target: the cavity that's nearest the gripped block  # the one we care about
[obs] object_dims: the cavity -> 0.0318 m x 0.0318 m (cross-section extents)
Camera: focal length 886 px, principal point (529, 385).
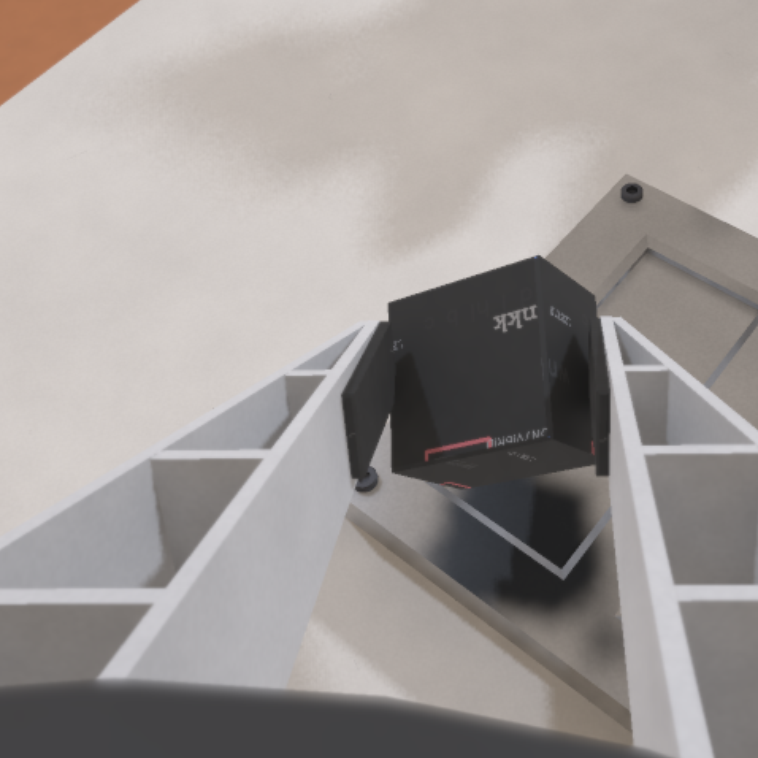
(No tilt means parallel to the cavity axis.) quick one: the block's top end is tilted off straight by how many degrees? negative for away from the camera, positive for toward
+15°

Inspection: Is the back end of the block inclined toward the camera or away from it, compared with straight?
The back end is inclined 15° toward the camera.

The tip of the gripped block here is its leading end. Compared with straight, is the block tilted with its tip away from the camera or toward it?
It's tilted with its tip away from the camera.

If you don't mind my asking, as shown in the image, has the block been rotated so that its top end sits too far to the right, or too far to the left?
Its top end sits 28° too far to the left.

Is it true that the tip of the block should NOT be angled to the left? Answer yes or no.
no

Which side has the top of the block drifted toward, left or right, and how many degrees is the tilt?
Left, 28°

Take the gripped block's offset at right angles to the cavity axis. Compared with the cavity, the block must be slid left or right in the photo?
Right

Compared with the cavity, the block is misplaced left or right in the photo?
Left

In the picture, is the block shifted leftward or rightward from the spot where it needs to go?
It's shifted leftward.

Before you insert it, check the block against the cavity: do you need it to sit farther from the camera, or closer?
Closer

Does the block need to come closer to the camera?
Yes.

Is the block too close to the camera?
No.
